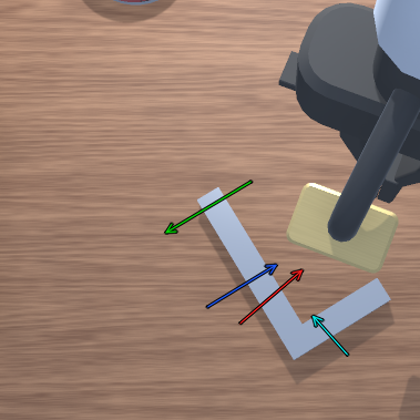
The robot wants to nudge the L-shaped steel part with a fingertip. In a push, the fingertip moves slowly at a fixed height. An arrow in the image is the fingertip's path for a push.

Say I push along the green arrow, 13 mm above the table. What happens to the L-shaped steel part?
It slides, and turns counterclockwise by about 30° (seen from above).
